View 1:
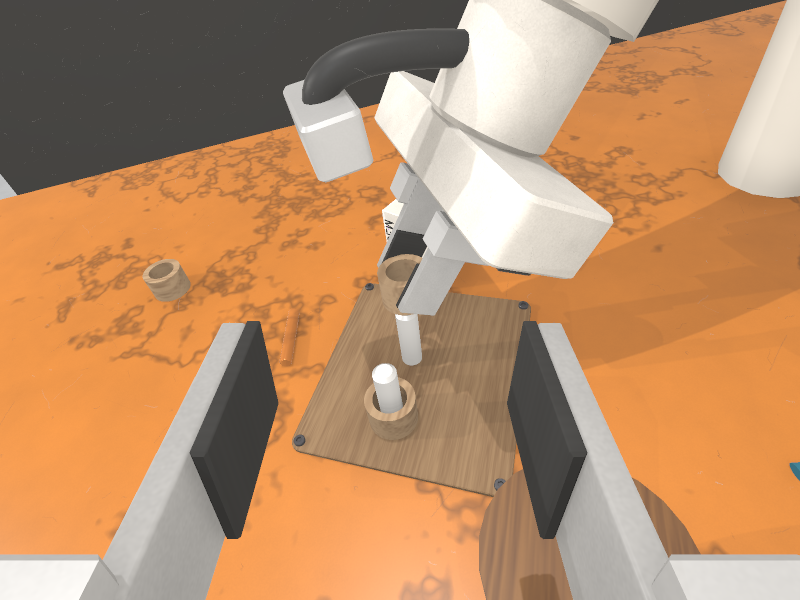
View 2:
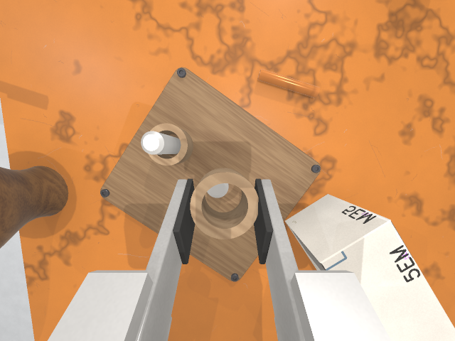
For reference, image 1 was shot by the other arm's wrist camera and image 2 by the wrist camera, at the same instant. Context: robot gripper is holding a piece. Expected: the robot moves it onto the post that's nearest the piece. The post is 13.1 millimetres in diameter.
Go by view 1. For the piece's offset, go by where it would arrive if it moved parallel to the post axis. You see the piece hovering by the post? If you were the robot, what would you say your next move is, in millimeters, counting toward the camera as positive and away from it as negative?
+4.3 mm
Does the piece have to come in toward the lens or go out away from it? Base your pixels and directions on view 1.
in
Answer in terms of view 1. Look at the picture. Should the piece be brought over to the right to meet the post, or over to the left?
left
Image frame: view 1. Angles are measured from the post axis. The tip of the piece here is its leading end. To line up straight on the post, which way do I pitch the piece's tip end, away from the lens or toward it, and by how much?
Away from the lens, 3°
